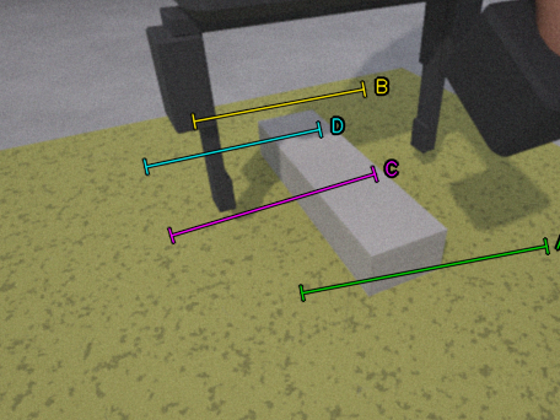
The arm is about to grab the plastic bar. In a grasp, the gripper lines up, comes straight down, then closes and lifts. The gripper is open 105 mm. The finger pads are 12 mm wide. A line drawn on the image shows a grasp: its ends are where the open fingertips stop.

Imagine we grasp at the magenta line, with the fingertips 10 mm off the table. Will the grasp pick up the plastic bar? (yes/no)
yes
